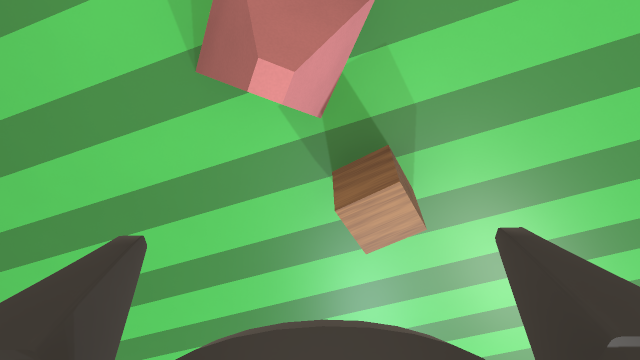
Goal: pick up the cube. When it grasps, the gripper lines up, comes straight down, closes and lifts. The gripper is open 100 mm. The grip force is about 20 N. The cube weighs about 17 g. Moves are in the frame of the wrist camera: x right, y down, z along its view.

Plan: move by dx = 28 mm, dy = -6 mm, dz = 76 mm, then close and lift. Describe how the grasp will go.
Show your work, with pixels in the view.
Open fingertips: (273, 203) and (483, 199)
Their height above the table: 14 mm
Way in: clear.
The fingers overlap it by 16 mm from their tips.
Width at the pads: 39 mm
Once gripped, the pads press on it about 5° from head-on.
Weight: about 17 g
Center of mass: (377, 199), 3 mm horizontally from the middle of where it's gripped
The pads can hold that.
Answer: It's held firmly, and lifts cleanly.

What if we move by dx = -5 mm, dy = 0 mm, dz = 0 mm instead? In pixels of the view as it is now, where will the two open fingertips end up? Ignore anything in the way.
(127, 239) and (478, 231)

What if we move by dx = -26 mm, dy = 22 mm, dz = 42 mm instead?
(126, 279) and (383, 273)

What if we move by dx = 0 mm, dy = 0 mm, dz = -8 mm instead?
(131, 245) and (510, 237)

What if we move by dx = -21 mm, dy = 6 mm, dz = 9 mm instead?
(90, 254) and (415, 247)

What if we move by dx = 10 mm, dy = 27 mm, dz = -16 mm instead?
(156, 359) and (565, 350)

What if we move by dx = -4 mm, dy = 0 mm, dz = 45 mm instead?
(183, 223) and (435, 218)

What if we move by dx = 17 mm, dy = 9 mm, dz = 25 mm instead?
(227, 256) and (514, 250)

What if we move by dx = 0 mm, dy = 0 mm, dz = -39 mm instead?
(52, 272) and (590, 261)
